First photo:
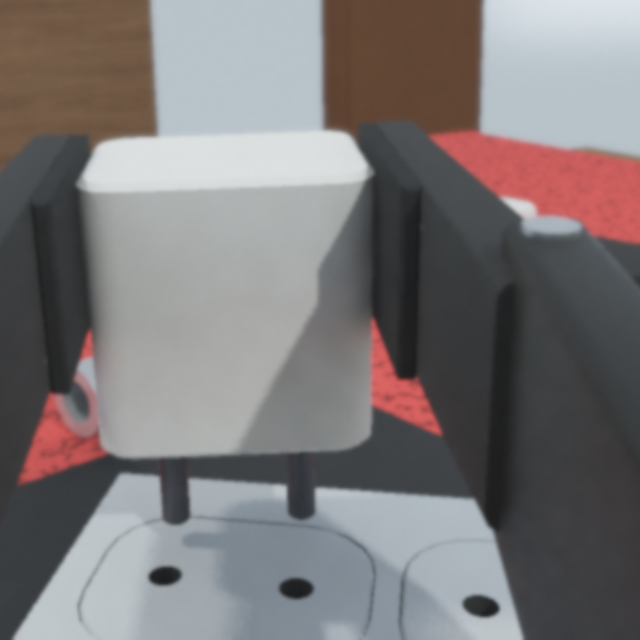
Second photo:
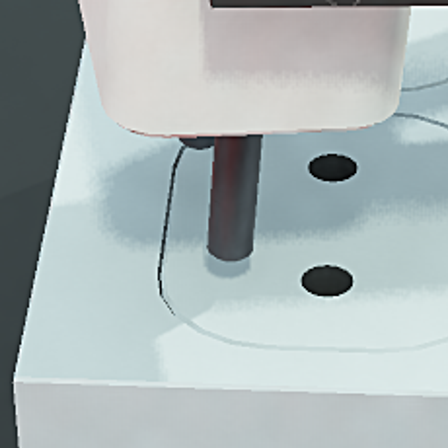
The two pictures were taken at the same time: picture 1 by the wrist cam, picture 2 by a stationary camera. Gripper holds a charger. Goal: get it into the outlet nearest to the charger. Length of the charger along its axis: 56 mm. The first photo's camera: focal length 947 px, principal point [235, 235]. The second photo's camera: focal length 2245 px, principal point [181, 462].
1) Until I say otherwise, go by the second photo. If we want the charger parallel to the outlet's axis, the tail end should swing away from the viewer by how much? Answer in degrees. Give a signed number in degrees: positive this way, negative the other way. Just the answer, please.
-1
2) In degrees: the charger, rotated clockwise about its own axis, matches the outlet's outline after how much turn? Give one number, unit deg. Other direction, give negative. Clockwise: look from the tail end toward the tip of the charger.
13
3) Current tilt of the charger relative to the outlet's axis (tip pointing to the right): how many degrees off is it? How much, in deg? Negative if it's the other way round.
-4
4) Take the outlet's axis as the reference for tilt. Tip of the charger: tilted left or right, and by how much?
Left by 4°
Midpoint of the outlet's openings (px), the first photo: [229, 581]
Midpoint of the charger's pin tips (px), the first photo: [239, 516]
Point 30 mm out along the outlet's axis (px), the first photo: [221, 385]
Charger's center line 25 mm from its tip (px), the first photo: [233, 368]
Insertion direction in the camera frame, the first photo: [0.04, 0.97, 0.25]
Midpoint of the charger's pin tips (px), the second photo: [213, 194]
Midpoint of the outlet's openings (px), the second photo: [330, 222]
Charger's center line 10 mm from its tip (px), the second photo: [219, 106]
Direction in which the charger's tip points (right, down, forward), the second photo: [-0.05, 0.75, 0.66]
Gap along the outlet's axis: 3.6 mm
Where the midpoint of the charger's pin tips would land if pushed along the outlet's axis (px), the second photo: [214, 224]
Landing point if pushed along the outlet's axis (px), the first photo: [239, 537]
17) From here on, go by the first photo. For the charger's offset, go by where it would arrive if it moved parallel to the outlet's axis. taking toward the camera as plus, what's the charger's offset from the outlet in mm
-11.2 mm
